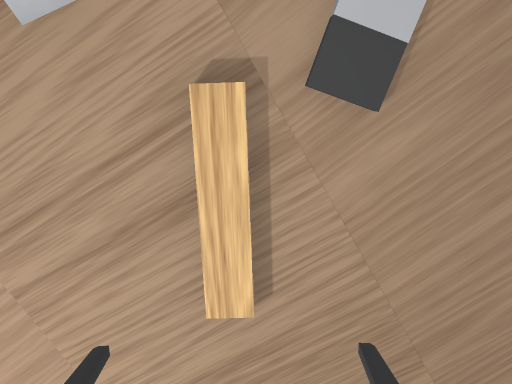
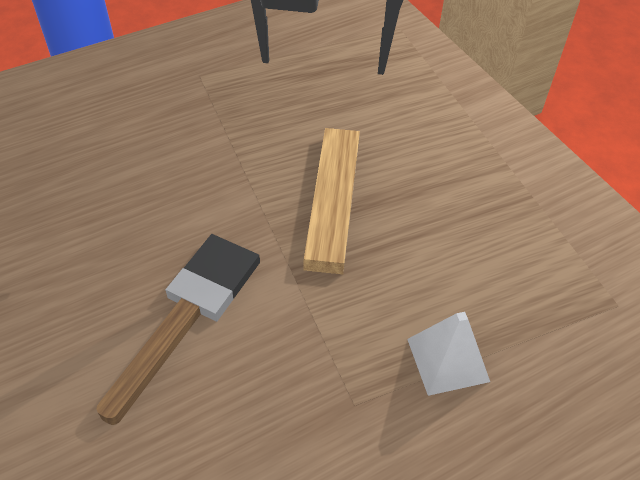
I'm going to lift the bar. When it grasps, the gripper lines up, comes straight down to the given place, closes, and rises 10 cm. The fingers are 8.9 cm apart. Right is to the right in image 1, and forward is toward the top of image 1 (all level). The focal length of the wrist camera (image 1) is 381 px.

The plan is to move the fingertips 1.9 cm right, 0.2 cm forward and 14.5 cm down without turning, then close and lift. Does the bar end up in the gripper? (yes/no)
no

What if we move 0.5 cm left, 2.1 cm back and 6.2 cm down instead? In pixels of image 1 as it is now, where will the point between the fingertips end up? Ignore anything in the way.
[232, 306]
